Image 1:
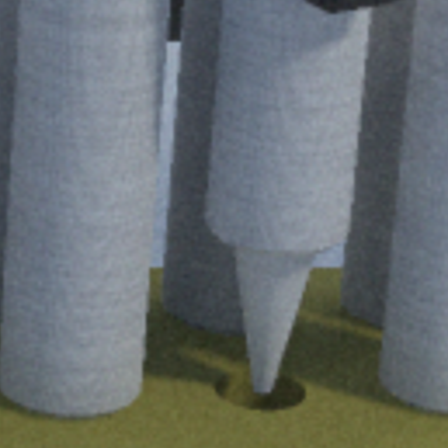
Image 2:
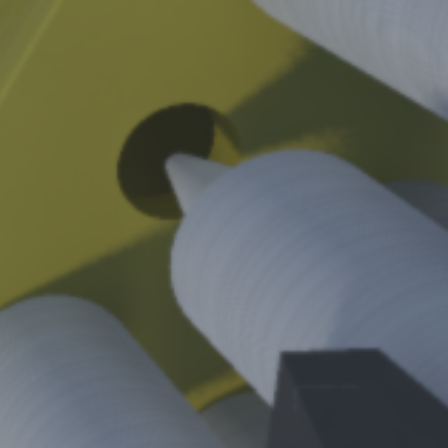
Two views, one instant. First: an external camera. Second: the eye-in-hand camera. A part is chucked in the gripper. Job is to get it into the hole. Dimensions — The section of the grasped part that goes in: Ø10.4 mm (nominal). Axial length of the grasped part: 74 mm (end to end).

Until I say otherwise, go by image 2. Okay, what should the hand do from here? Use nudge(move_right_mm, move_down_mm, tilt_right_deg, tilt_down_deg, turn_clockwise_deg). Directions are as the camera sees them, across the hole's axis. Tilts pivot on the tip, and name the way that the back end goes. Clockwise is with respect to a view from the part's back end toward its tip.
nudge(0.1, -0.2, 0, 0, 0)
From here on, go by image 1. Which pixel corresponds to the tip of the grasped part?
(262, 389)
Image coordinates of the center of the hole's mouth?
(260, 390)
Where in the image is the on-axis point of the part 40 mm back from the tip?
(290, 70)
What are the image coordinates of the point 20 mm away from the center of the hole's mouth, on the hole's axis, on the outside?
(274, 233)
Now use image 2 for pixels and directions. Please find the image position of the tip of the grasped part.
(177, 164)
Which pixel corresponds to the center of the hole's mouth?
(178, 162)
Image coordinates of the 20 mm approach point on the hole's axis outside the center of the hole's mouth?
(274, 244)
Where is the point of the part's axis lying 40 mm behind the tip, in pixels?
(396, 353)
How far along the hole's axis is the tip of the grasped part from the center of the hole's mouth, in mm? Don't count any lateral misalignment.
0.1 mm
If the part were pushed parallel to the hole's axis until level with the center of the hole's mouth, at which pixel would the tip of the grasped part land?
(177, 163)
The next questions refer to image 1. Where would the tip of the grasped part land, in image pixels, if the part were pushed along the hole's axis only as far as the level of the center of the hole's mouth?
(262, 390)
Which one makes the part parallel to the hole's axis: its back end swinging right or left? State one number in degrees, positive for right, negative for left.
0
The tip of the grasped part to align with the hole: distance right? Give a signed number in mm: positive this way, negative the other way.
-0.2
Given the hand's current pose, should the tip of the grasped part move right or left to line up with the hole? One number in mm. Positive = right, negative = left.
-0.2
